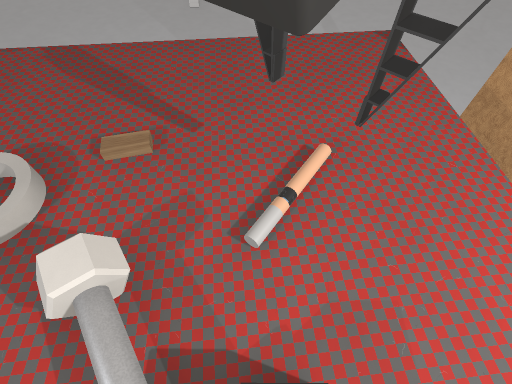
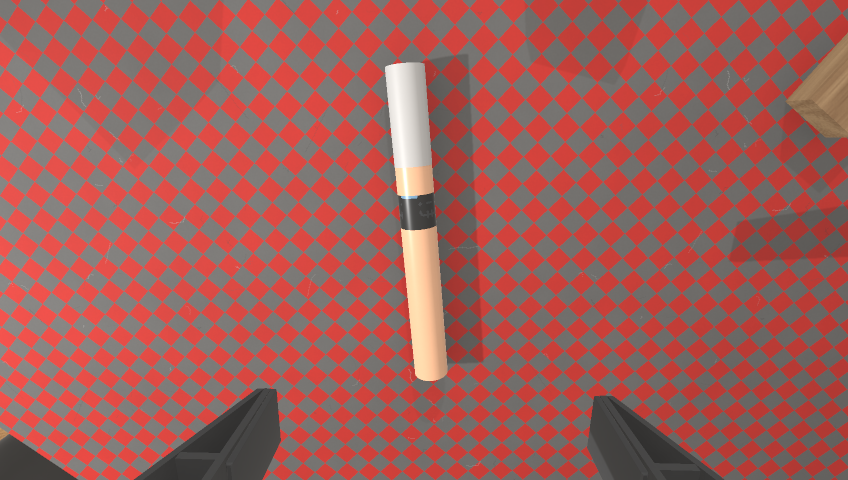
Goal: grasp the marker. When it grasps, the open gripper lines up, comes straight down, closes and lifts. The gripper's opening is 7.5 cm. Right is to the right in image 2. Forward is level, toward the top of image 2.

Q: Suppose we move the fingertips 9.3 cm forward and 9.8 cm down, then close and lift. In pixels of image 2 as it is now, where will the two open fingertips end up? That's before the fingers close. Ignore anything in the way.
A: (342, 64) and (523, 66)

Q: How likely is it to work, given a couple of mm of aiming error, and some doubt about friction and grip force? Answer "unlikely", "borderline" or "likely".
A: likely
